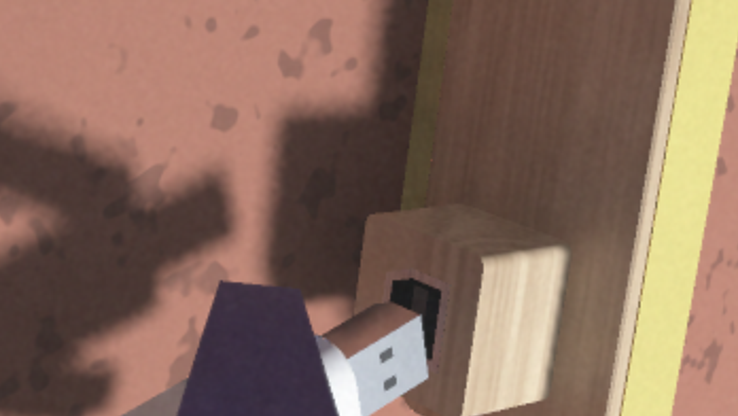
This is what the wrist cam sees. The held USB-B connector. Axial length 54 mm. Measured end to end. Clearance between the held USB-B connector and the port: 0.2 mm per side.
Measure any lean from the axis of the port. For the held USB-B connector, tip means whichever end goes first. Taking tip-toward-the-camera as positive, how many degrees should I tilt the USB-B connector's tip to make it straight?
-9 degrees
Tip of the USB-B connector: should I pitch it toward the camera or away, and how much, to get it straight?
Away, 9°
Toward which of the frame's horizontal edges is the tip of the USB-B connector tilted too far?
Toward the top edge
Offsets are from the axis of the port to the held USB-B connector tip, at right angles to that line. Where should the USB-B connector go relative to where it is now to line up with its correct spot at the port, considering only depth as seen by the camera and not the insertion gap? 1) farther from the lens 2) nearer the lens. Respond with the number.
1
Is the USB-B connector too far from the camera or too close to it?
Too close to the camera, by 4.1 mm.
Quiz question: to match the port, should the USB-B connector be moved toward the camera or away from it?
Away from it
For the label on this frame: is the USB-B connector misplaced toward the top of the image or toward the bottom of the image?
Bottom
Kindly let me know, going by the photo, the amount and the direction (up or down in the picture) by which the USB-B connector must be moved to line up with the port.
Up, 1.9 mm
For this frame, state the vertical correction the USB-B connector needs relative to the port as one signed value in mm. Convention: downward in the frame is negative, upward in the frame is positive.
+1.9 mm
